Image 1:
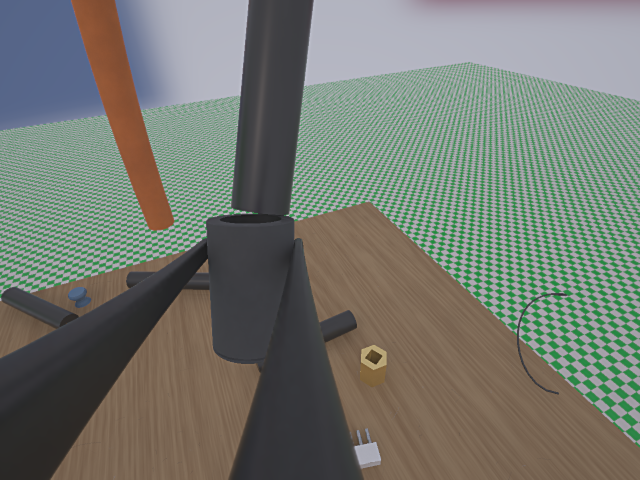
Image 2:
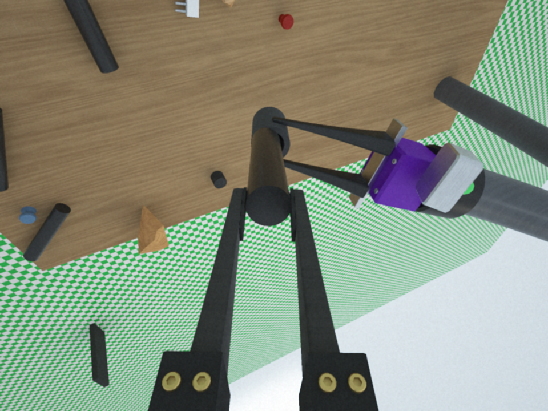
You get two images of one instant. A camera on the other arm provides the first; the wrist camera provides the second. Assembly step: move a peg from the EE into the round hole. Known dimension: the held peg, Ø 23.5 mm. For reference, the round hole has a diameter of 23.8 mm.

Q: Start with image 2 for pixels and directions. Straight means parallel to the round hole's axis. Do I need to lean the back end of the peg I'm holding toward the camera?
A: No.

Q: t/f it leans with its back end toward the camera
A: true

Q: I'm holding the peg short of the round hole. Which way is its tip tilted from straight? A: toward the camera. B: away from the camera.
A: B

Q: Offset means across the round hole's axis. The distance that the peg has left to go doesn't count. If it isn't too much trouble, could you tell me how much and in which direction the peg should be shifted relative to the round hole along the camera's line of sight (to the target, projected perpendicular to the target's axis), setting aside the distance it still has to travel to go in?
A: 4.5 mm away from the camera

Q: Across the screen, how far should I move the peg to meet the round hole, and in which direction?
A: 4.0 mm to the right
